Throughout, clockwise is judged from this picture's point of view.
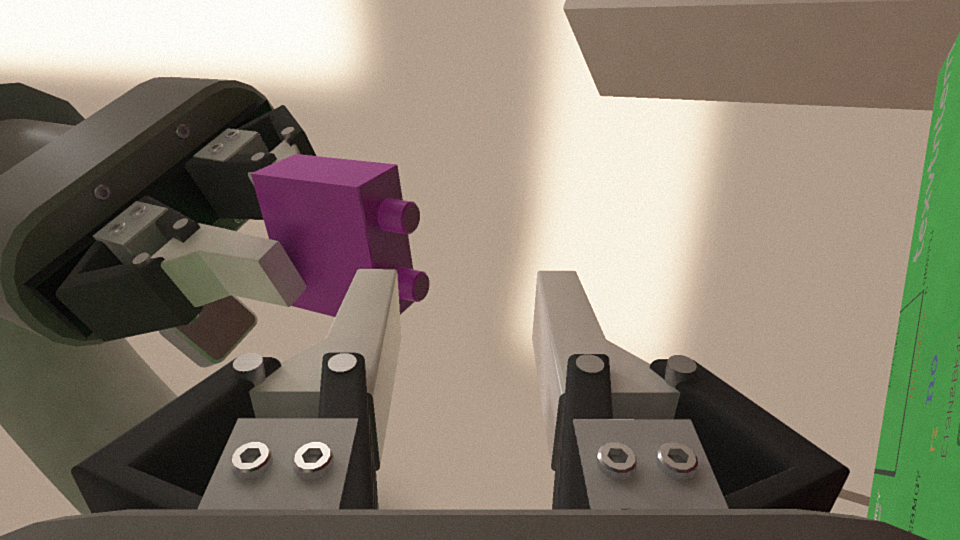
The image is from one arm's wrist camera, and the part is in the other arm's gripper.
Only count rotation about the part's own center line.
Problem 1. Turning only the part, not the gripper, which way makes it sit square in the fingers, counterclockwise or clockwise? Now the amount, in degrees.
Counterclockwise, 17°
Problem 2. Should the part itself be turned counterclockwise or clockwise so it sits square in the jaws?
Counterclockwise
